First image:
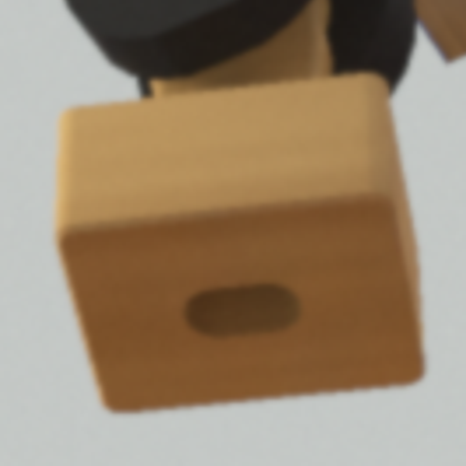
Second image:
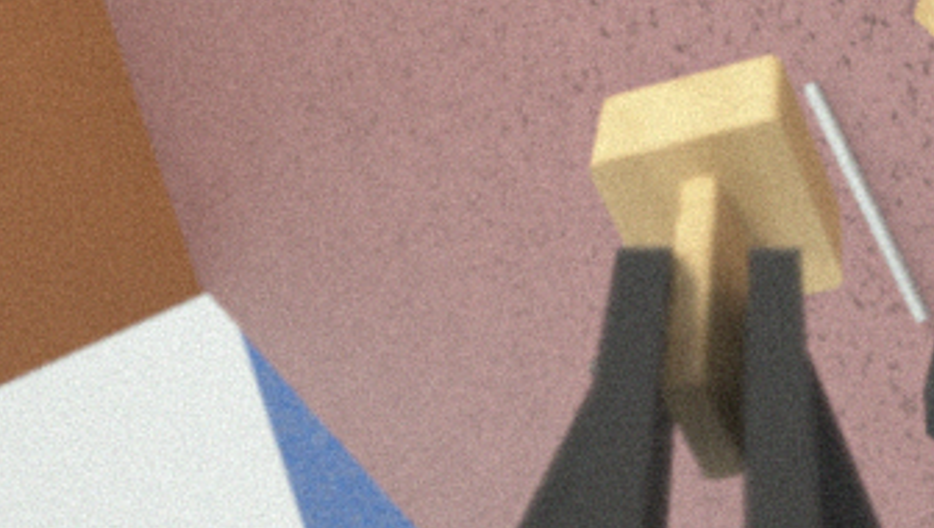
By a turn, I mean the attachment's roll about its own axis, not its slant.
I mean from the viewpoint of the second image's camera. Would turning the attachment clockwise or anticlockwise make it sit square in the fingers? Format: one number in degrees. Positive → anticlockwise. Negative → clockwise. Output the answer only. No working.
-18.8
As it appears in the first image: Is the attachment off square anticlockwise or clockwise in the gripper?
Clockwise
